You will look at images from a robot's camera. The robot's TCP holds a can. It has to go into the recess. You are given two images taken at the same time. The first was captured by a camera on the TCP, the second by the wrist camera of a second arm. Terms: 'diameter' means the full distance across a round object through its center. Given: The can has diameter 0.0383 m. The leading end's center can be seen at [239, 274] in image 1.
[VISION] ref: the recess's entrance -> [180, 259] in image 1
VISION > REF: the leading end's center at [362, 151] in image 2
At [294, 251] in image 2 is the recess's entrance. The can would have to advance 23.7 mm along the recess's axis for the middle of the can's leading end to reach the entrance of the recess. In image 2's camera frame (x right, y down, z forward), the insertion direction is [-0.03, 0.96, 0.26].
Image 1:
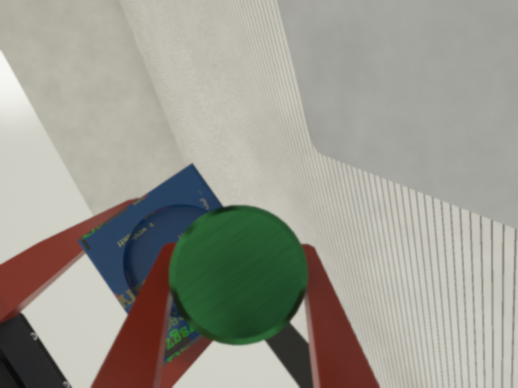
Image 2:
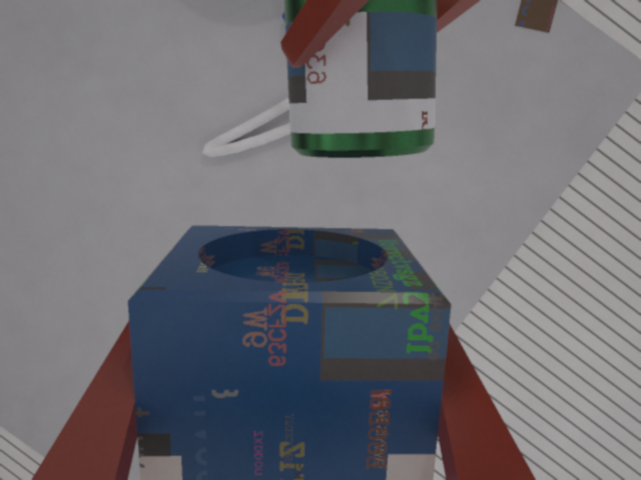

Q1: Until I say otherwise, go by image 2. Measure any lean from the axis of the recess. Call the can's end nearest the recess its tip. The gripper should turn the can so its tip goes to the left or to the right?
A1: So the tip goes to the left.
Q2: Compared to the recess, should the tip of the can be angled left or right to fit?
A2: Left.
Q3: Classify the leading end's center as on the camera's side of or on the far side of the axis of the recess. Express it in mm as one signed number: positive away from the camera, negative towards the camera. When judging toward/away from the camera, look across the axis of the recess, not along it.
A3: +17.5
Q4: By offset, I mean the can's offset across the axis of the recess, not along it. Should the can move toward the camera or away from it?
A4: toward
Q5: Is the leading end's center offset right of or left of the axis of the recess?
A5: Right
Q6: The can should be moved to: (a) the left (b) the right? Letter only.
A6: a
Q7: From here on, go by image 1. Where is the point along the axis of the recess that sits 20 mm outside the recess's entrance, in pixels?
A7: [174, 260]
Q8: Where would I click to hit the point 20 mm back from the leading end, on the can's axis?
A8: [239, 273]
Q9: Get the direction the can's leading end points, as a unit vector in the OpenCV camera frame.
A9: [-0.05, 0.20, 0.98]
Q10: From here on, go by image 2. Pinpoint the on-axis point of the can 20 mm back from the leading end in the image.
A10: [361, 74]
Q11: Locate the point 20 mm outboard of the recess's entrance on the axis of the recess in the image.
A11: [295, 171]
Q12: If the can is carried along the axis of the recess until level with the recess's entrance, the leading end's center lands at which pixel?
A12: [357, 236]
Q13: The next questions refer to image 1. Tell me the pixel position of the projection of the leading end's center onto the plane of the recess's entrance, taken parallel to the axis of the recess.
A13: [237, 271]
